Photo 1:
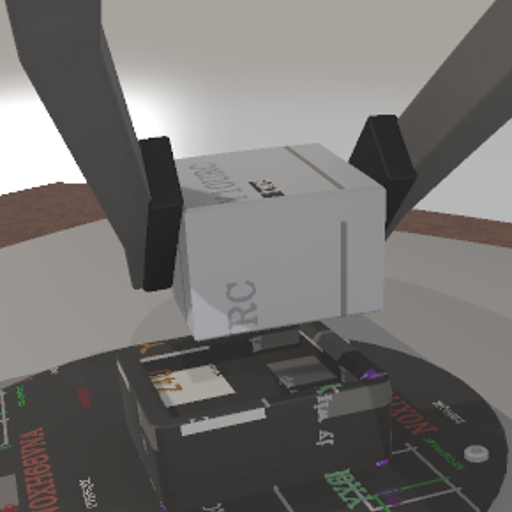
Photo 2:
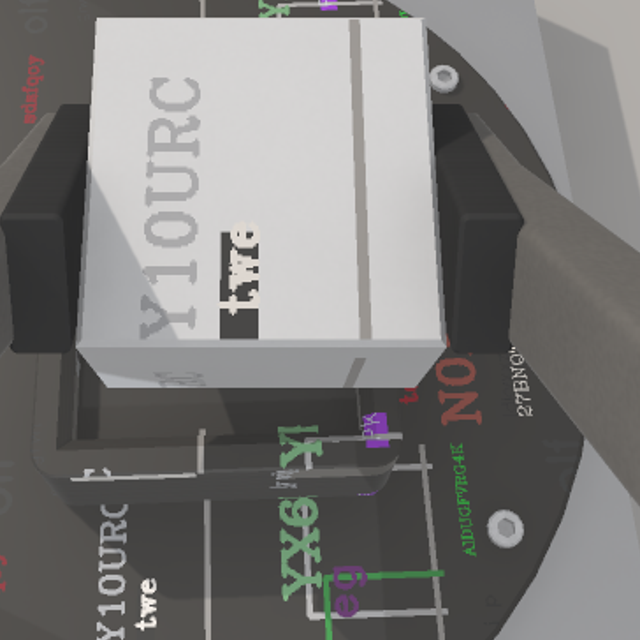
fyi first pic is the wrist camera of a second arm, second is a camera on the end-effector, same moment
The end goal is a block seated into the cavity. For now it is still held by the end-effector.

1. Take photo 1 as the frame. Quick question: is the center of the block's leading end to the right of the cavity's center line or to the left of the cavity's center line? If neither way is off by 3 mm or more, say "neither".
right
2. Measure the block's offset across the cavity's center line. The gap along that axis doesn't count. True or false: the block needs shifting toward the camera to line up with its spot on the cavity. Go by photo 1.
True
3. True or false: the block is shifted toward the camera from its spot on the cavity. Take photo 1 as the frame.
False
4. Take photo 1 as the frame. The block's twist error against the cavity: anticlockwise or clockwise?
The twist error is clockwise.
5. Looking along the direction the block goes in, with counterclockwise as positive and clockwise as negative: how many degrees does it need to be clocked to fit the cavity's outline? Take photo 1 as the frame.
2°
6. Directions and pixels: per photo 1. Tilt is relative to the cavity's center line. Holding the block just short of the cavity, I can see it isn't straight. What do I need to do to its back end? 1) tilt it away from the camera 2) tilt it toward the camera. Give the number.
1
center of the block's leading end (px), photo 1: (264, 290)
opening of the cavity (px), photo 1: (242, 362)
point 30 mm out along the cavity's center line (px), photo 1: (231, 243)
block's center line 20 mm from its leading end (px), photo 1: (261, 212)
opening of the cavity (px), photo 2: (214, 293)
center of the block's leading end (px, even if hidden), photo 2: (261, 240)
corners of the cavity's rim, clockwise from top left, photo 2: (83, 175), (342, 167), (362, 426), (69, 436)
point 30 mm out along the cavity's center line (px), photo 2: (206, 213)
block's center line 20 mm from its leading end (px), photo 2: (261, 197)
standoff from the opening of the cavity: 16.6 mm
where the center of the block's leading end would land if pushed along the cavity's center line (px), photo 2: (261, 282)
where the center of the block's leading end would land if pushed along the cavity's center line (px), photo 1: (270, 354)
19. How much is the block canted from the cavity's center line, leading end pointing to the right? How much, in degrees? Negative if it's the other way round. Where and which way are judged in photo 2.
0
